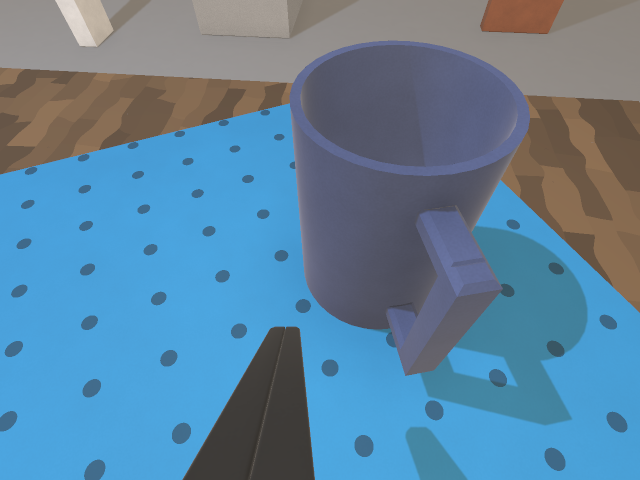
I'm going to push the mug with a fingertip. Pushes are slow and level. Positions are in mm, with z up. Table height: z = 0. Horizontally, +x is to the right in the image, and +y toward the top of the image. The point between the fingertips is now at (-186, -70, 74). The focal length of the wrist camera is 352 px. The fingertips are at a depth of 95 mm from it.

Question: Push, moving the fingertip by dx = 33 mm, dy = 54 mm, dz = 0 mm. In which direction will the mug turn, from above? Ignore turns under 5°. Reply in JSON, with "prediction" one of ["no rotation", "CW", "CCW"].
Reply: {"prediction": "no rotation"}

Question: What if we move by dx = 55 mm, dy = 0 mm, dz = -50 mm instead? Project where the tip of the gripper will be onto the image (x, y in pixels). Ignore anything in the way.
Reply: (441, 383)

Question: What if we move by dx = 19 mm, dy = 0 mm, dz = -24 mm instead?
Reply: (349, 362)

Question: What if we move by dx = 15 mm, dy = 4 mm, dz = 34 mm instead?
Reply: (350, 249)

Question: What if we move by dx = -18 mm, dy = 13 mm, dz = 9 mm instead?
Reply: (218, 274)
